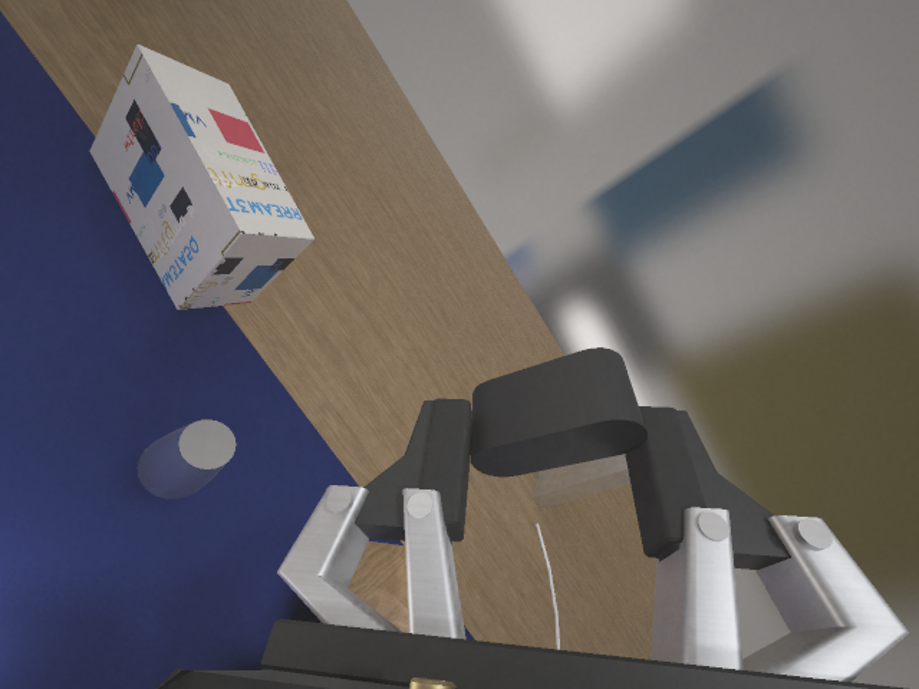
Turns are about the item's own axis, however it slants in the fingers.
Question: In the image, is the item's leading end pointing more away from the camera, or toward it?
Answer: Away
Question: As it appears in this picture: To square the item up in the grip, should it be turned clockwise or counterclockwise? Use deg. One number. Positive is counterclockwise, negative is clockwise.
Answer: -26
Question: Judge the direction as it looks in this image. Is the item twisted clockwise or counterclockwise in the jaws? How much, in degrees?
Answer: 26° counterclockwise
